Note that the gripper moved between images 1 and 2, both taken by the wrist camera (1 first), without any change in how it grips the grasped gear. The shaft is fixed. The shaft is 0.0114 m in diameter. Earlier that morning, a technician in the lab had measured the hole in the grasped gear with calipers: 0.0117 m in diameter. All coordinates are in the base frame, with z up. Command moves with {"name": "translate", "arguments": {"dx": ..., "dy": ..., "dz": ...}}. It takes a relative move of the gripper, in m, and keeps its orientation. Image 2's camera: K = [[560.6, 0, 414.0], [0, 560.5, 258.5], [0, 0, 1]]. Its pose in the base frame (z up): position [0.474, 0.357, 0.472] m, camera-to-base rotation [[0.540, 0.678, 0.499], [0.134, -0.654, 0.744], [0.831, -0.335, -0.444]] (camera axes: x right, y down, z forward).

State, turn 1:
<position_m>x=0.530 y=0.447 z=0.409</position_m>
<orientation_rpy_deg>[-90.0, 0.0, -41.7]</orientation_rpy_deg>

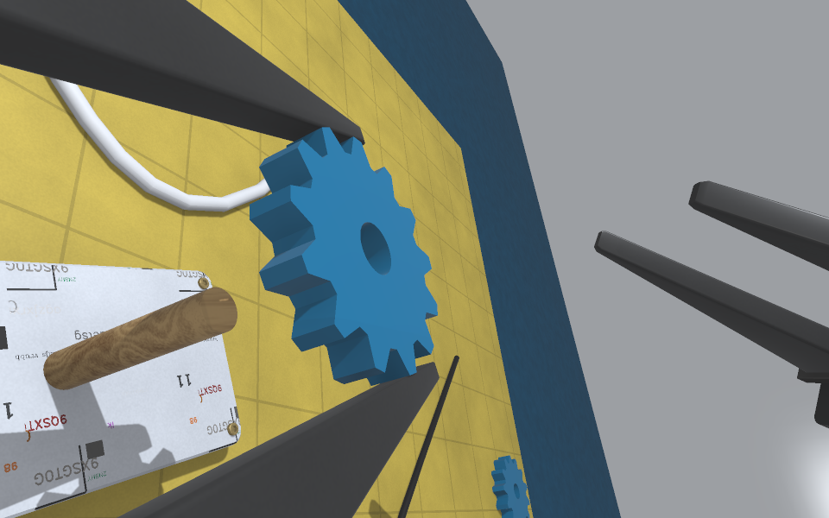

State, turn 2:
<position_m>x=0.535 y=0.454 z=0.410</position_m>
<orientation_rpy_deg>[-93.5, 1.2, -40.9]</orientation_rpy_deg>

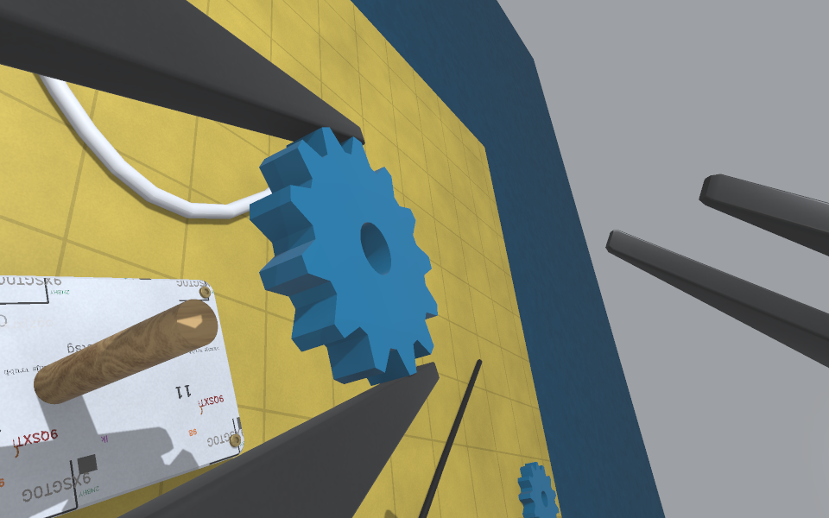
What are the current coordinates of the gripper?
x=0.535 y=0.454 z=0.410
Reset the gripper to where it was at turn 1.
{"name": "translate", "arguments": {"dx": -0.005, "dy": -0.007, "dz": -0.001}}
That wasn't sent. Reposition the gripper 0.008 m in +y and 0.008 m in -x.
{"name": "translate", "arguments": {"dx": -0.008, "dy": 0.008, "dz": 0.000}}
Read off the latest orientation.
[-93.5, 1.2, -40.9]
